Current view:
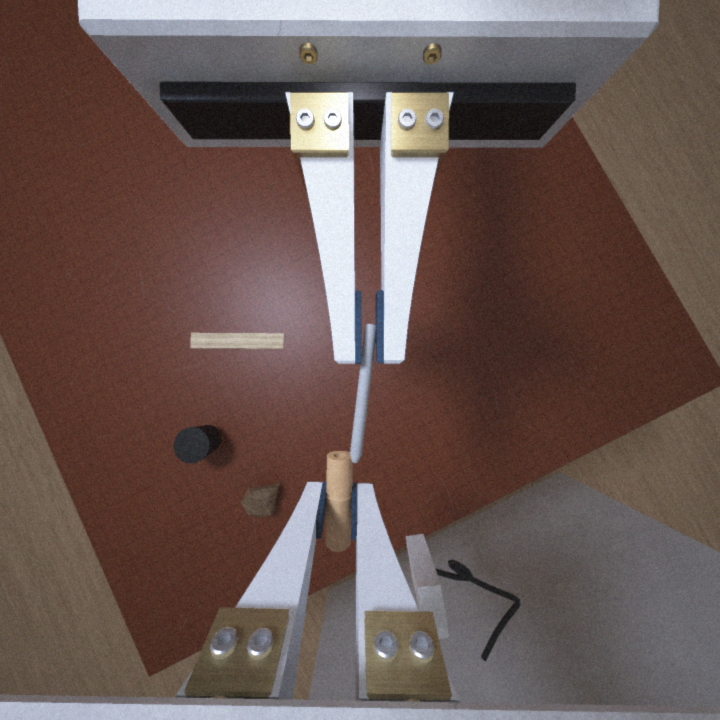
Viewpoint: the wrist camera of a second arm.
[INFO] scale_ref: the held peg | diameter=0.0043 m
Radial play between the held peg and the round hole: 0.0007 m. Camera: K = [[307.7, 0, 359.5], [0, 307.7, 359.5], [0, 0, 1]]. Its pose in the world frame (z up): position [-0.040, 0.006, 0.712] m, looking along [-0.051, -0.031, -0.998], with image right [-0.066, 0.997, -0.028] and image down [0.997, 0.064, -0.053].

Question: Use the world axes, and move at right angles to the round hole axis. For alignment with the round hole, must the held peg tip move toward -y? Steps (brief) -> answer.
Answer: Move to the right ≈ -6.0 mm, along [-0.04, 1.00, -0.06]
Move away from the viewer ≈ 22.9 mm, along [-0.11, -0.07, -0.99]
y: -6.0 × 1.0 + 22.9 × -0.07 = -7.6 mm
=> yes

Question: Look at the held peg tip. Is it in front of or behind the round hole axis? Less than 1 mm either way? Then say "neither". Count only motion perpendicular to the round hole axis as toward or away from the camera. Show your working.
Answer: Tip at [354, 461], round hole at [340, 455]
Gap along the axis ≈ 6.4 mm
Pushed straight in, it lands at [354, 478]
Its miss has a component of 23.1 px toward the viewer
Scale that way ≈ 1.01 px/mm
Offset = 23.1 / 1.01 = 22.9 mm
=> in front

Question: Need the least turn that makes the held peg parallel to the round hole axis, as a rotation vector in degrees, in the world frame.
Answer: [1, 0, 5]

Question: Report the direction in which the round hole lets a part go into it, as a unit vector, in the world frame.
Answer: [0.99, 0.04, -0.11]

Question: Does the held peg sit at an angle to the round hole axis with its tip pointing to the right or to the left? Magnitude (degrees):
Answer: 5° left

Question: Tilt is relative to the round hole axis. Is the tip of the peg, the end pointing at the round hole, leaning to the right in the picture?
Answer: No
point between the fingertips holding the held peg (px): [369, 362]
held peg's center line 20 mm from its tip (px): [361, 407]
